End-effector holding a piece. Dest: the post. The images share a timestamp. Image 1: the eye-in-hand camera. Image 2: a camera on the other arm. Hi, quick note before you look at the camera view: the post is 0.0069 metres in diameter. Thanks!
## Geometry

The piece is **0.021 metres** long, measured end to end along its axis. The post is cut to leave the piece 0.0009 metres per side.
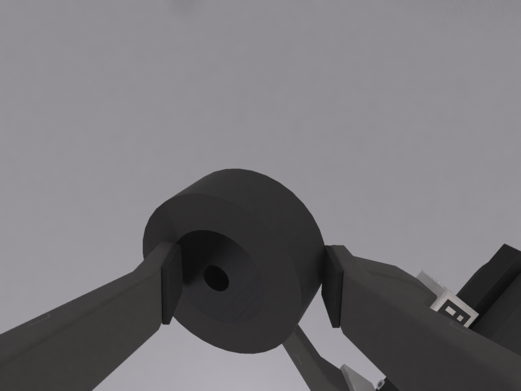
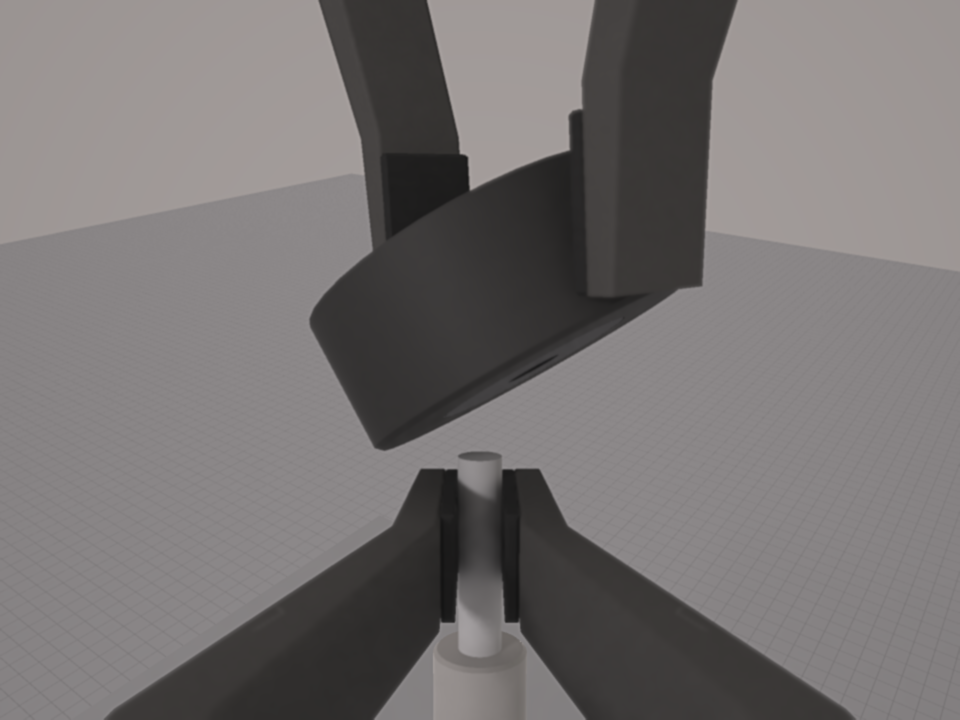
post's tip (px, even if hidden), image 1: (229, 246)
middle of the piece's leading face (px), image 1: (249, 244)
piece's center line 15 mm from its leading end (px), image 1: (226, 267)
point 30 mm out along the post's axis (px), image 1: (223, 272)
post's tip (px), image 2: (480, 456)
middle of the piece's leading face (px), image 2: (533, 368)
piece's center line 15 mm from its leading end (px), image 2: (484, 281)
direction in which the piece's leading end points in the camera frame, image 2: [0.48, 0.87, -0.10]
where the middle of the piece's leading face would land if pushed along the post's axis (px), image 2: (532, 460)
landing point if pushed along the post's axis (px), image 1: (250, 234)
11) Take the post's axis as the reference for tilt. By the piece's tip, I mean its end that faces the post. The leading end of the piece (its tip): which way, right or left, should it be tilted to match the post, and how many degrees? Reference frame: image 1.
Left, 26.5°
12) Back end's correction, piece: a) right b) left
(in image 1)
a
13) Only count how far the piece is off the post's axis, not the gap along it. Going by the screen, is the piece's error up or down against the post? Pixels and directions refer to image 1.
The error is up on the screen.
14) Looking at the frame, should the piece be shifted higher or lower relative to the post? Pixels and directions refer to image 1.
Lower
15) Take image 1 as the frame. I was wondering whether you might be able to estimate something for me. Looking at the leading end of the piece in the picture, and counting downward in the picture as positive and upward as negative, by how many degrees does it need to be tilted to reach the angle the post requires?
+15.3°
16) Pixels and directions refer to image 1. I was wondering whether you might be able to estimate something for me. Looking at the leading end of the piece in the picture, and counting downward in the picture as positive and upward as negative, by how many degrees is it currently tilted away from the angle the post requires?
-15.3°
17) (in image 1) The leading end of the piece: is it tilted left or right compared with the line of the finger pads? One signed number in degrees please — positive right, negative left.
+26.1
